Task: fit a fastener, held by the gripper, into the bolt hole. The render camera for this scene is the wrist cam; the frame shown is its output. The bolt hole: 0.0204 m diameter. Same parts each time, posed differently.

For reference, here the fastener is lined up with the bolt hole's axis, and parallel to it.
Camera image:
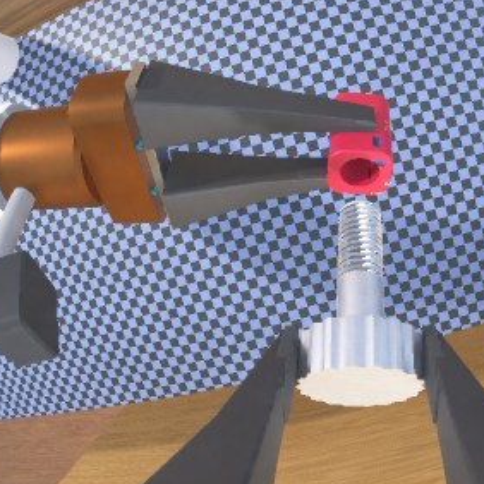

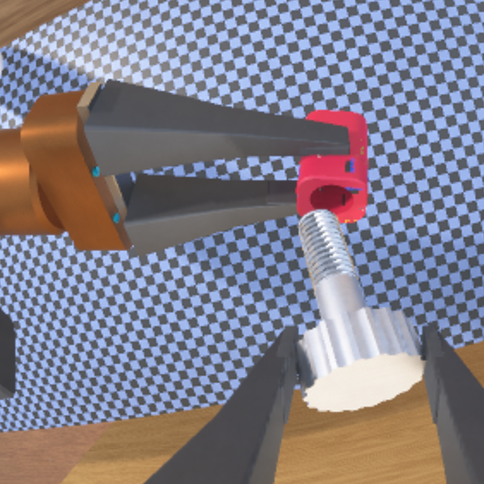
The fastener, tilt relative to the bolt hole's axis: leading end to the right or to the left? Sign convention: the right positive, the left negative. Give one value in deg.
-15
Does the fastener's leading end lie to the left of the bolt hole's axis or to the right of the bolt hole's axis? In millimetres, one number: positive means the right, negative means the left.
-6
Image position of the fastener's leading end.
(317, 223)

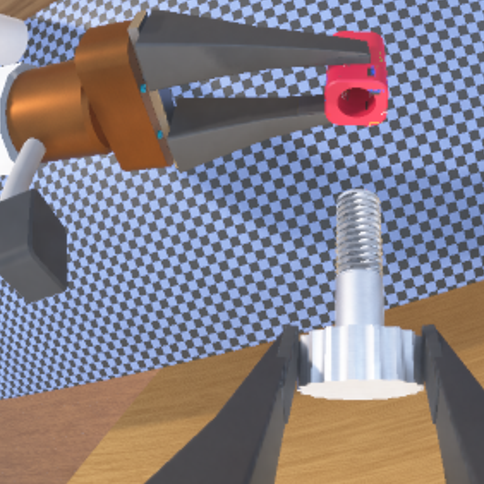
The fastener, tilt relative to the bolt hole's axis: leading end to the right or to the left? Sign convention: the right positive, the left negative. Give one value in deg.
0
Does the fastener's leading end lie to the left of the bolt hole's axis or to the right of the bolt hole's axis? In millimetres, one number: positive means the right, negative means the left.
1
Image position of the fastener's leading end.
(358, 200)

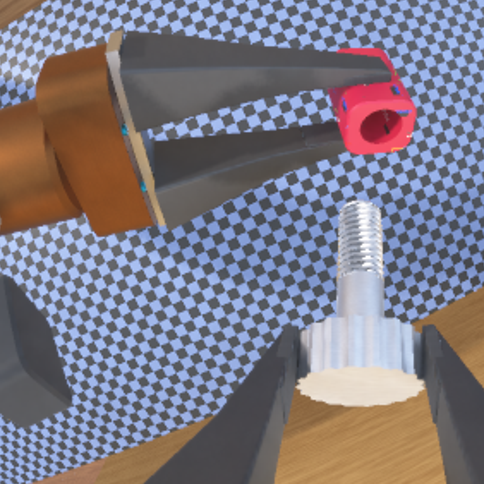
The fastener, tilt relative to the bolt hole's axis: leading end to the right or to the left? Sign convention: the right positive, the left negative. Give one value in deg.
12
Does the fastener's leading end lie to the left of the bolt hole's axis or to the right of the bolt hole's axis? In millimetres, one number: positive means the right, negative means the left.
-23
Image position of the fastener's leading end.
(360, 212)

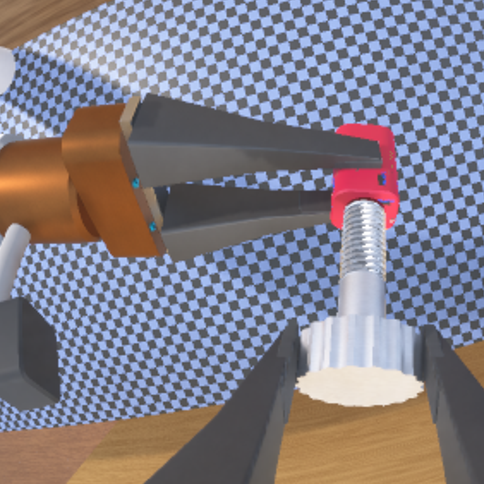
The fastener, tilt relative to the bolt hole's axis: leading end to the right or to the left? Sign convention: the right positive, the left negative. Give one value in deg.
2
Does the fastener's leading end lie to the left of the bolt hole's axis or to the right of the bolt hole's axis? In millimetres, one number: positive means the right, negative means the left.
0
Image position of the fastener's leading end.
(364, 213)

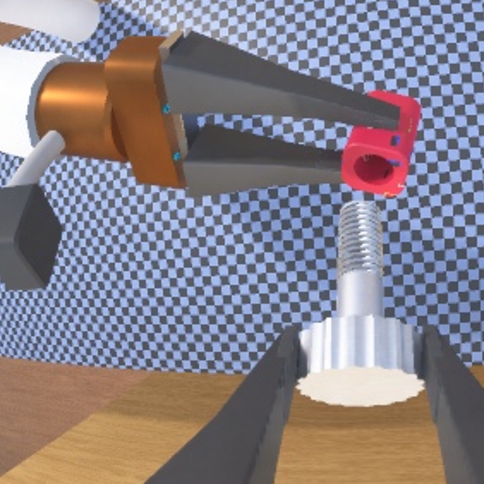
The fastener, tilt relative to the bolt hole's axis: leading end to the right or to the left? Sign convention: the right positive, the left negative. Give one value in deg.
-13
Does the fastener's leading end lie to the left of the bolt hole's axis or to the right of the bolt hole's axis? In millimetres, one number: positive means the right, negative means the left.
0
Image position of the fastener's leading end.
(360, 212)

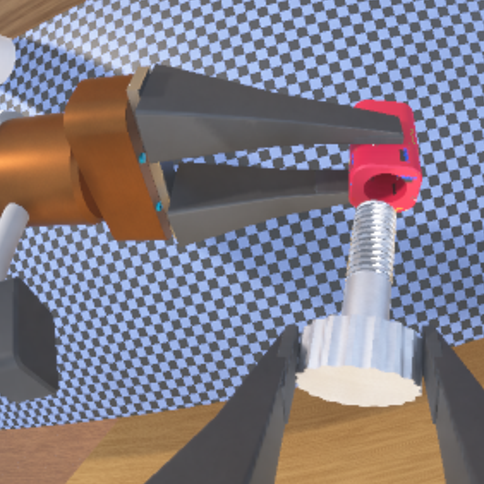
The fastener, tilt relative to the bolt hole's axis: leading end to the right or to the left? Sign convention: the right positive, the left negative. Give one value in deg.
6
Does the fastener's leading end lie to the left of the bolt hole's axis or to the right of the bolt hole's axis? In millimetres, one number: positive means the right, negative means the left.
-5
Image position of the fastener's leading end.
(375, 213)

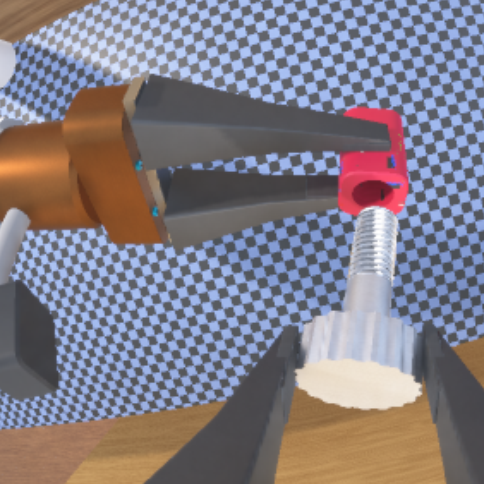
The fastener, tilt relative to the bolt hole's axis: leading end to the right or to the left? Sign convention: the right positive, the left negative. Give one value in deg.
6
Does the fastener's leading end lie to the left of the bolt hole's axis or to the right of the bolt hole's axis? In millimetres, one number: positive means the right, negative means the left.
2
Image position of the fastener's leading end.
(377, 219)
